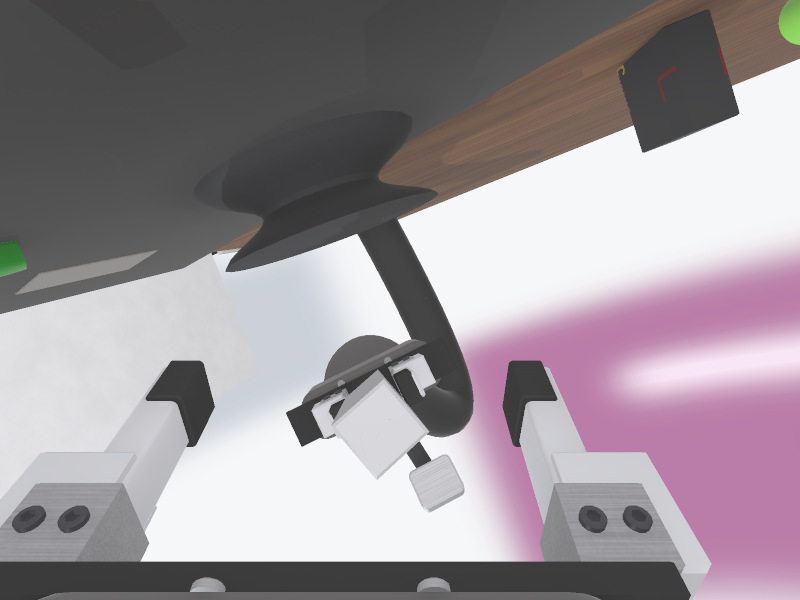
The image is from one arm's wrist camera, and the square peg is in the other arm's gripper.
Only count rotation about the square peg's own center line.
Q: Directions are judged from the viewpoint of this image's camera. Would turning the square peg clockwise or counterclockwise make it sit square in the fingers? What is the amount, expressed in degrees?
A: Clockwise, 15 deg

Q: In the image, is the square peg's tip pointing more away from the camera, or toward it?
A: Toward
